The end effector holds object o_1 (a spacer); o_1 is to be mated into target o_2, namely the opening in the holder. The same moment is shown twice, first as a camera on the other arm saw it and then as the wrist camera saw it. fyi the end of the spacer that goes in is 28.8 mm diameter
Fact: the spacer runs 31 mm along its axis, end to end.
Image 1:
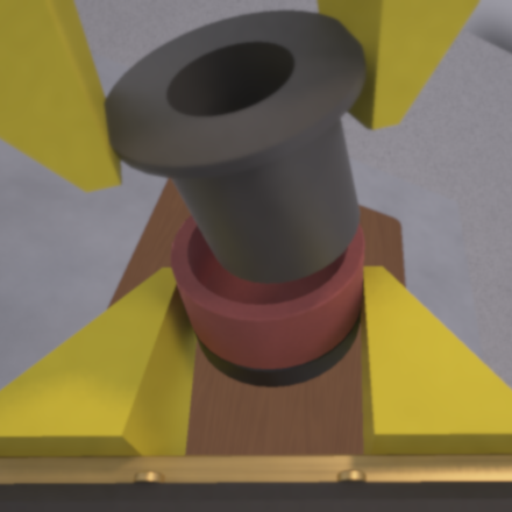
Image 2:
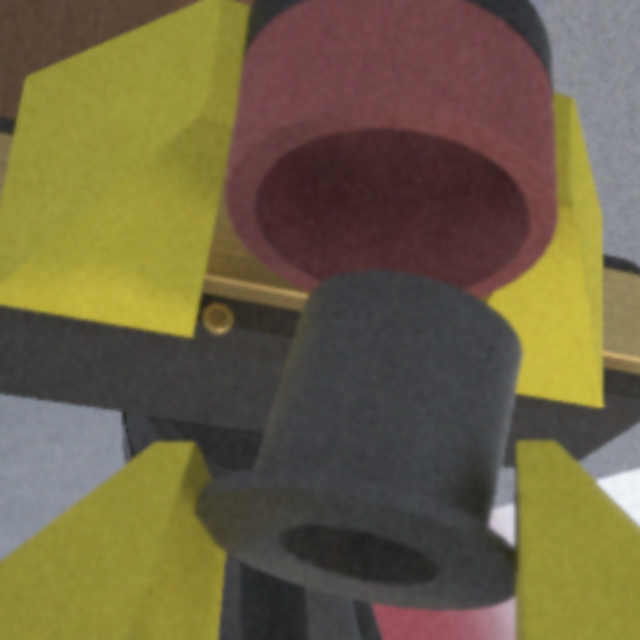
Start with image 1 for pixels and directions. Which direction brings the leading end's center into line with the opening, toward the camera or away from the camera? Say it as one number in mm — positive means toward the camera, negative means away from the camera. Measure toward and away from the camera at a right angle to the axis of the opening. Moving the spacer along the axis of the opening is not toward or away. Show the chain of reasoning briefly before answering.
Image 1: leading end at (284, 222), opening at (268, 241)
Image 2: leading end at (413, 337), opening at (393, 223)
Let g be the gap along the axis, d the offset away from image 1's camera, and s the offset to the right in image 1
s ≈ 3.8 mm
In image 1 it looks 3.1 mm out along the axis: 0.71 g + 0.7 d - 0.02 s = 3.1
In image 2 it looks 14.2 mm out along the axis: 0.8 g - 0.59 d + 0.05 s = 14.2
Solving: g = 11.9 mm, d = -7.6 mm
Final answer: -7.6

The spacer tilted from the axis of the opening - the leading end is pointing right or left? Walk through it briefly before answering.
Leading end at (284, 222)
30 mm back along its center line: (231, 80)
If it were straight, that would be at (268, 71)
The difference has a component of 38.0 px left
At about 6.93 px/mm, that's 38.0 / 6.93 = 5.5 mm
Its tail end leans asin(5.5 / 30) = 11° that way, so its leading end points right
Final answer: right
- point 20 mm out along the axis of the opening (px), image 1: (257, 166)
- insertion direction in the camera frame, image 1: [0.00, 0.67, 0.74]
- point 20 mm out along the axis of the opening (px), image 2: (388, 360)
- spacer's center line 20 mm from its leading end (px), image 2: (379, 475)
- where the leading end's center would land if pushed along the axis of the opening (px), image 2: (415, 260)
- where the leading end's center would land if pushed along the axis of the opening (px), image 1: (289, 264)

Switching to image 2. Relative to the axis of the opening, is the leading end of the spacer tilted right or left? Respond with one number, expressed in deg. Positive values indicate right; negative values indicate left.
11

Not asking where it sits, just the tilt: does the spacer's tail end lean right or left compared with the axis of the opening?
left
